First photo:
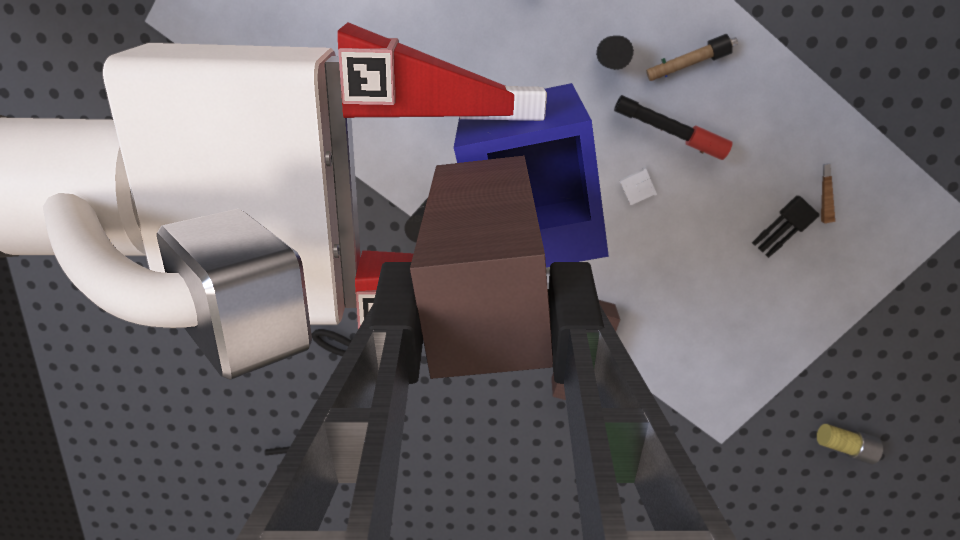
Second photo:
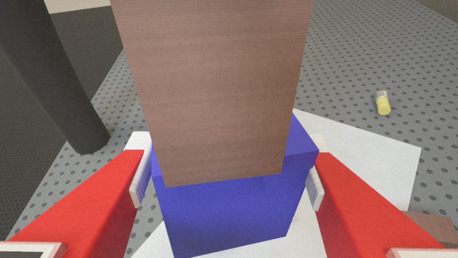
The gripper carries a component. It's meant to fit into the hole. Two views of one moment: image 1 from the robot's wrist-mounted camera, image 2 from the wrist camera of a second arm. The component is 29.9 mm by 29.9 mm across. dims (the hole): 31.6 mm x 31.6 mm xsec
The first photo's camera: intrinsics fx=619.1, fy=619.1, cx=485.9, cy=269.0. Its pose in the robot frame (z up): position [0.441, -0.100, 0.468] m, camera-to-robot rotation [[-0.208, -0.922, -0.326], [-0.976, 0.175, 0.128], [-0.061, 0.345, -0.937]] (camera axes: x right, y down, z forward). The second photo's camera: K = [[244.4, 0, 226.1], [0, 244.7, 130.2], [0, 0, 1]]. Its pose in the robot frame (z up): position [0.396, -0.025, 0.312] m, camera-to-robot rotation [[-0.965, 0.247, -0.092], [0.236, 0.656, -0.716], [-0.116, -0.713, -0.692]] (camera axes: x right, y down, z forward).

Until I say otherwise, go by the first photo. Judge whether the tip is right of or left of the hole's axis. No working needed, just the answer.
Left
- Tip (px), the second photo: (218,141)
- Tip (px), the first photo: (485,202)
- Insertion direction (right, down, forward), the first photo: [0.01, -0.48, 0.88]
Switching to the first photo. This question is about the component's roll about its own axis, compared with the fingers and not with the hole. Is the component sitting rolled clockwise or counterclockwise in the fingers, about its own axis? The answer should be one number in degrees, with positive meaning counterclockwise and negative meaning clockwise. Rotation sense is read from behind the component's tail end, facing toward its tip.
6
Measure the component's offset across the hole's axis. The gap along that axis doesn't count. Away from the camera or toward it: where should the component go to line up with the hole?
Toward it
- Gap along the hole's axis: 3.3 mm
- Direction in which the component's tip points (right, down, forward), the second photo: [0.02, 0.76, 0.65]
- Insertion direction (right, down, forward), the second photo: [-0.03, 0.75, 0.66]
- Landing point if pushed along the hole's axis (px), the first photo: (485,198)
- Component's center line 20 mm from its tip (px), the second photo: (214,83)
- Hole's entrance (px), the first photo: (540,187)
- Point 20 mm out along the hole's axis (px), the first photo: (544,210)
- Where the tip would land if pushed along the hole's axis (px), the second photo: (218,149)
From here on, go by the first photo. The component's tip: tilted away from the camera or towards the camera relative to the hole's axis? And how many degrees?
3° away
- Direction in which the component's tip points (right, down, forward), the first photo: [0.00, -0.43, 0.90]
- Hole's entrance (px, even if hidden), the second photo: (207,112)
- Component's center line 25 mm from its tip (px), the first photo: (485,229)
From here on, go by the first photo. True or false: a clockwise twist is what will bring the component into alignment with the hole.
False
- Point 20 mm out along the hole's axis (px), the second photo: (205,61)
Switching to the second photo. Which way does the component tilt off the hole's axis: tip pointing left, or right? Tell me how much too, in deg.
3° right
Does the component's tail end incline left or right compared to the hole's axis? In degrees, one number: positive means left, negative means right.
3
